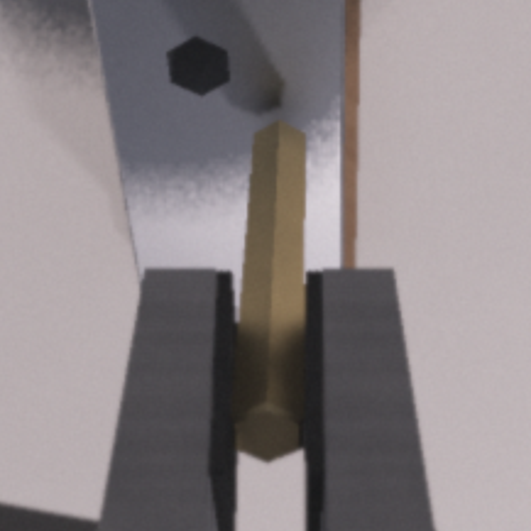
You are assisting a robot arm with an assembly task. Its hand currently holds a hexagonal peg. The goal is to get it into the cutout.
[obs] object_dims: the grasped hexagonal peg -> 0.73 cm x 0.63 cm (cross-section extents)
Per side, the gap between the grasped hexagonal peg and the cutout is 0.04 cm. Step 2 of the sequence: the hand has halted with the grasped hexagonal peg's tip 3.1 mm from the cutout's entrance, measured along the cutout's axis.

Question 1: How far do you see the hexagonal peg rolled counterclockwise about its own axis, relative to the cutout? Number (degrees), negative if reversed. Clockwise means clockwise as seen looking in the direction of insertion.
-1.8
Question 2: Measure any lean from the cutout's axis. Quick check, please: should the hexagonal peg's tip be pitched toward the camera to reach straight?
Yes
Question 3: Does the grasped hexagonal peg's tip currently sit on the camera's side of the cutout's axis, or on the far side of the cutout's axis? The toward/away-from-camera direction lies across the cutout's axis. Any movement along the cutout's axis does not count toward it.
far side
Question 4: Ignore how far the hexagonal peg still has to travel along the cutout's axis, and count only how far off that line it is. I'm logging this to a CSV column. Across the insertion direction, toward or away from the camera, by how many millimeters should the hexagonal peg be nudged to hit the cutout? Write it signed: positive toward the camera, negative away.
8.2
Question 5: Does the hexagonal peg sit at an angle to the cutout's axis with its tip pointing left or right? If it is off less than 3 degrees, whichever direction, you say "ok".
ok
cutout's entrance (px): [198, 66]
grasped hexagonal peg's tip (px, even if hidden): [279, 144]
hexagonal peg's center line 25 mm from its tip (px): [274, 260]
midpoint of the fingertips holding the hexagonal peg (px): [270, 322]
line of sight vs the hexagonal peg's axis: 28.5 degrees
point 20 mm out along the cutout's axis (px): [188, 172]
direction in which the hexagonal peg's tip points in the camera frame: [0.01, -0.63, 0.77]
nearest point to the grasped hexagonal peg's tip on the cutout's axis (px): [197, 81]
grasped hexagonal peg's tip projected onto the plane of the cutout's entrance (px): [279, 129]
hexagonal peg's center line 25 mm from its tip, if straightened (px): [278, 286]
